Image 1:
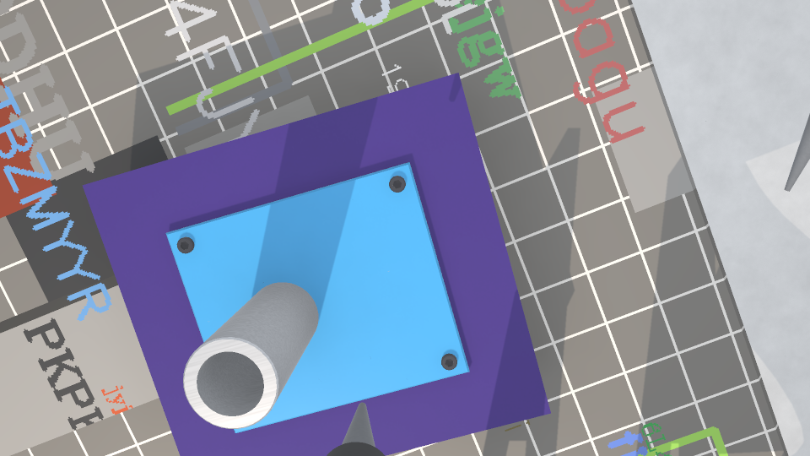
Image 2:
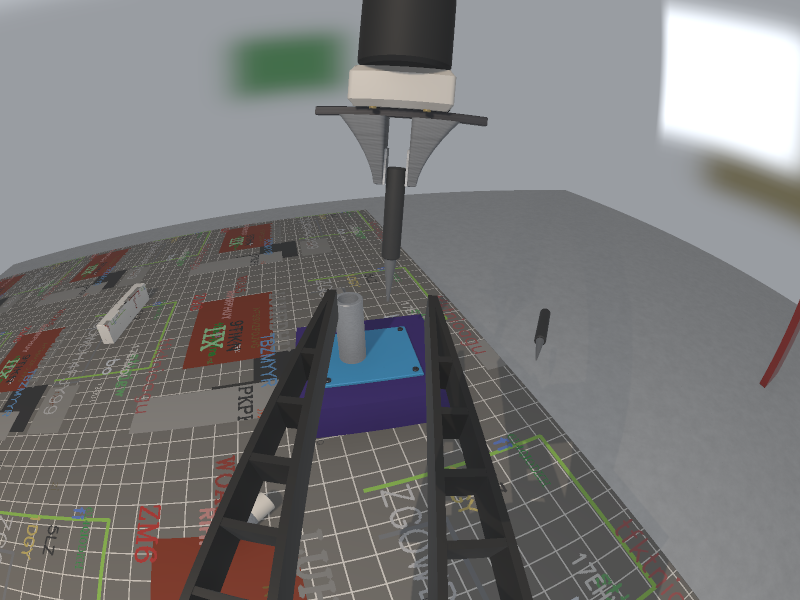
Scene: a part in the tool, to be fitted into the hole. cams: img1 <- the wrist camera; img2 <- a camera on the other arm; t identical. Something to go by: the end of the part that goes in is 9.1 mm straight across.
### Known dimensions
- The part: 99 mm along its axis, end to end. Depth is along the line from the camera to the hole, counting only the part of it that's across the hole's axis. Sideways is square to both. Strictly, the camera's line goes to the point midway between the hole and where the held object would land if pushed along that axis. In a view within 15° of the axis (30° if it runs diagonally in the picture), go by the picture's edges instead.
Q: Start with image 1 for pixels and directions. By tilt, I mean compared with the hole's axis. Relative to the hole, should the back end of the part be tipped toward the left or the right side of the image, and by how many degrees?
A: Toward the left side, 2 degrees

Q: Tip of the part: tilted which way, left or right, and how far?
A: 2° to the left

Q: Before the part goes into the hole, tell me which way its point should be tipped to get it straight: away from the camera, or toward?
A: Toward

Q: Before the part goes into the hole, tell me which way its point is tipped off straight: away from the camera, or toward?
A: Away
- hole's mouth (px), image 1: (230, 384)
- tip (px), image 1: (362, 406)
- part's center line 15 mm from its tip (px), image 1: (359, 431)
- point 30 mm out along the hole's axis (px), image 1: (180, 446)
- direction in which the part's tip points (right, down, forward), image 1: [-0.04, -0.07, 1.00]
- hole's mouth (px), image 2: (348, 298)
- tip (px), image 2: (387, 301)
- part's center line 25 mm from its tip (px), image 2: (389, 270)
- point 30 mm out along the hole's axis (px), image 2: (345, 263)
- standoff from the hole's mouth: 1.4 mm
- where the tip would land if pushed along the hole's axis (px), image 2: (387, 302)
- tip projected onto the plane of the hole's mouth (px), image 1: (362, 403)

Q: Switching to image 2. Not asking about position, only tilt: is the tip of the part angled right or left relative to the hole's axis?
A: left

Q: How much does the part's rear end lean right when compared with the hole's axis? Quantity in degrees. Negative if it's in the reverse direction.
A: 5

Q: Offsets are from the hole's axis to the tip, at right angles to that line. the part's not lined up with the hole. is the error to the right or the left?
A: to the right

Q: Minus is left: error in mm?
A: 30.3 mm
